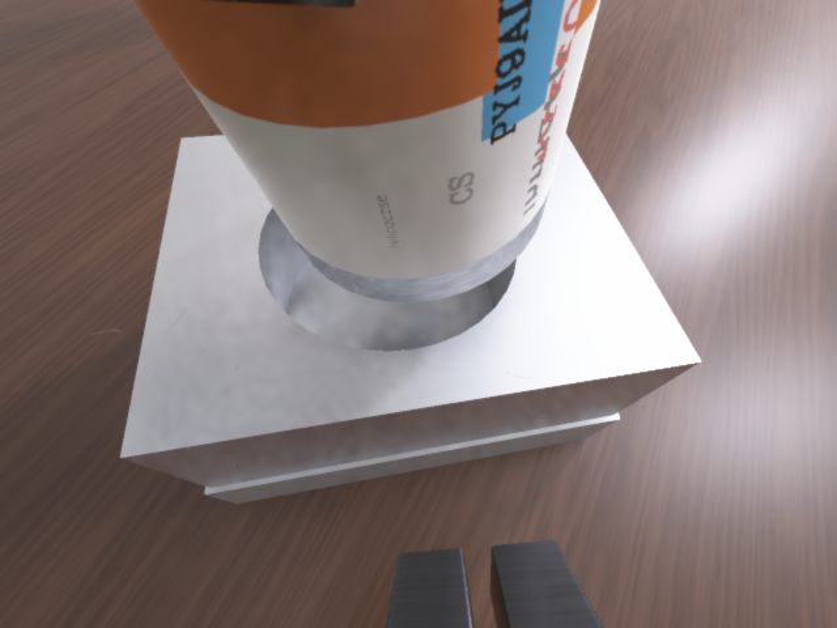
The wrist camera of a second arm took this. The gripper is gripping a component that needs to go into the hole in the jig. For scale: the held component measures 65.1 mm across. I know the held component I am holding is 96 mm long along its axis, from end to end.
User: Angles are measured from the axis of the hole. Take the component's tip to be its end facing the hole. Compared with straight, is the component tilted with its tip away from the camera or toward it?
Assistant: It's tilted with its tip away from the camera.

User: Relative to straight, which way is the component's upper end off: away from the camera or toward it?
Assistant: Its upper end is off toward the camera.

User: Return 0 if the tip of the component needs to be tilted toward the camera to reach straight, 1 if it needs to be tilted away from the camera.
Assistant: 0

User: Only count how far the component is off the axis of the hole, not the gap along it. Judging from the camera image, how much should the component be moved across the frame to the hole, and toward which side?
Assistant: 6.9 mm toward the left

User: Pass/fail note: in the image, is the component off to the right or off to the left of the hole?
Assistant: Off to the right

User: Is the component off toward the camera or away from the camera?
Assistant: away from the camera

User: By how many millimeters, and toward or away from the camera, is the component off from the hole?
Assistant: 2.8 mm away from the camera.

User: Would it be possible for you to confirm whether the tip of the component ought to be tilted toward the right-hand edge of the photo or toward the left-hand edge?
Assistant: It ought to be tilted toward the left-hand edge.

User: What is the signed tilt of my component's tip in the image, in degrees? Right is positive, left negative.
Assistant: 9°
